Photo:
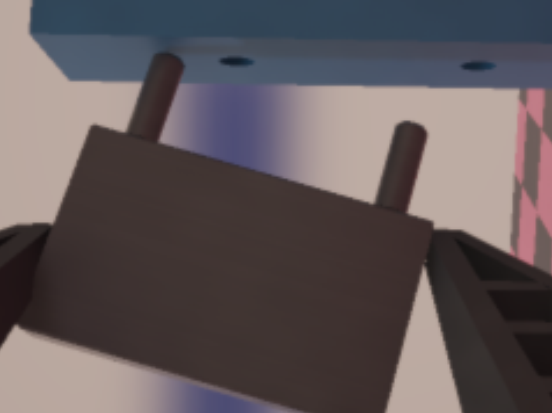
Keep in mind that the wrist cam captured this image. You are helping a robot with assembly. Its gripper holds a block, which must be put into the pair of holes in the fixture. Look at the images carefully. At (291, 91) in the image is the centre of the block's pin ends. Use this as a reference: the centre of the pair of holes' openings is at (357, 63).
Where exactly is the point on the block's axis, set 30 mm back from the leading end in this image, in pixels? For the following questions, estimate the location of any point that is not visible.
(217, 323)

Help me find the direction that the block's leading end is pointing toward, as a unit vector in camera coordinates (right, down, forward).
[0.27, -0.90, 0.34]

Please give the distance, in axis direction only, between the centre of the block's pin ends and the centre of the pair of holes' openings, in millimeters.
5.1 mm

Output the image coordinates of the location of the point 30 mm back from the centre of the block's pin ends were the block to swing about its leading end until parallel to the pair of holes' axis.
(285, 335)

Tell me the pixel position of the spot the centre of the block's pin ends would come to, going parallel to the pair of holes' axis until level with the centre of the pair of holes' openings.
(292, 52)

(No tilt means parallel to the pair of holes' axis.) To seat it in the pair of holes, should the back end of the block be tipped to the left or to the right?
right

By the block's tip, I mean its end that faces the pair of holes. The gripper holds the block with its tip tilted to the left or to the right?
The tip is tilted to the right.

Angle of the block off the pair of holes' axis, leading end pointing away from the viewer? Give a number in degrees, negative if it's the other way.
7

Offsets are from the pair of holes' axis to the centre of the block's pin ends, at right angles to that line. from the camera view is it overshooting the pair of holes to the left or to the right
to the left

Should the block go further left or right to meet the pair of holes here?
right

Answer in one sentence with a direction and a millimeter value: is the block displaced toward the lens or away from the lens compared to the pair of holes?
It is displaced 5.2 mm toward the lens.

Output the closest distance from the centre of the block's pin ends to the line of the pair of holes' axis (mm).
10.0 mm
